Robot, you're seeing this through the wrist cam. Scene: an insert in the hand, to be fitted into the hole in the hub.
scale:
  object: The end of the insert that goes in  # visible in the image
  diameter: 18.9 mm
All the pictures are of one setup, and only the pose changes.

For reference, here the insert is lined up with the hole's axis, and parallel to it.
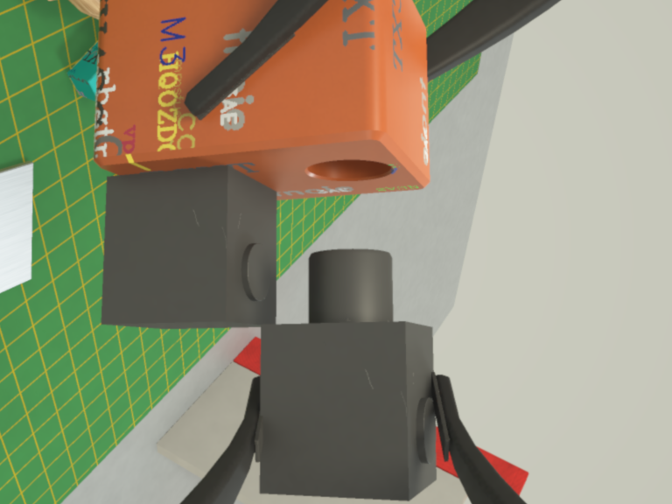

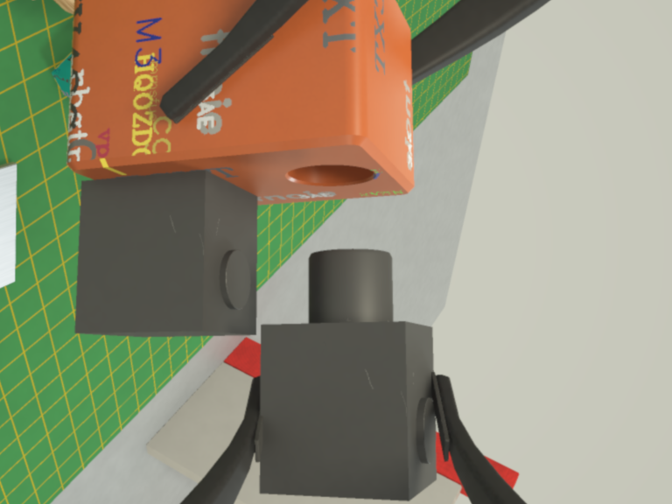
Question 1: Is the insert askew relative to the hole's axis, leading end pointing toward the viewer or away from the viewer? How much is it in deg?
0°
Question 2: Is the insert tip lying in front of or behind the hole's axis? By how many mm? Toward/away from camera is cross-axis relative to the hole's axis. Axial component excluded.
Behind, 4 mm
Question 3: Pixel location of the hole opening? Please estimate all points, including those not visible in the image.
(330, 176)
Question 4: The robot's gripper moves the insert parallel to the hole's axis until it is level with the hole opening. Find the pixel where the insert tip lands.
(349, 180)
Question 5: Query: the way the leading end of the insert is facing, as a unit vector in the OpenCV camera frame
[-0.01, -0.99, 0.15]
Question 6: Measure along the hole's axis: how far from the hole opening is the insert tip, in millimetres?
17 mm

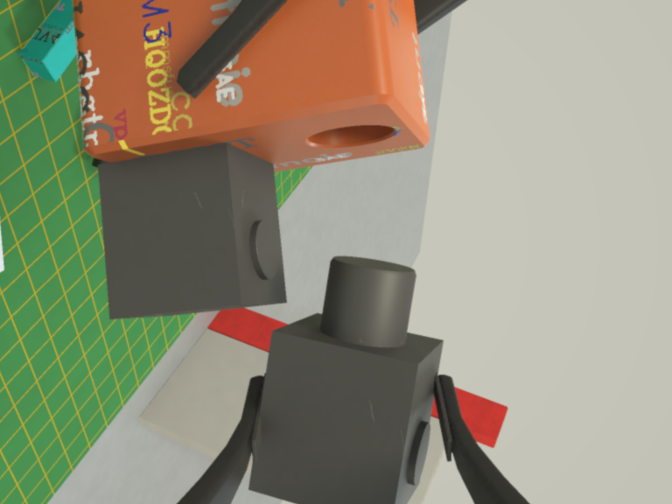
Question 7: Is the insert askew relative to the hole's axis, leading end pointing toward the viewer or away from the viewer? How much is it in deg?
Toward, 10°
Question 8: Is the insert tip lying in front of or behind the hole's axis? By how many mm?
In front, 1 mm
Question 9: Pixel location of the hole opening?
(351, 137)
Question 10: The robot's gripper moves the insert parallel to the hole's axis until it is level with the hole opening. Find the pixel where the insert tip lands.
(359, 135)
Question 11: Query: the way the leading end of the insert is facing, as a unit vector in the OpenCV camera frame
[0.15, -0.98, -0.09]
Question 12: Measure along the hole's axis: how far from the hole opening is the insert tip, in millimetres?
29 mm
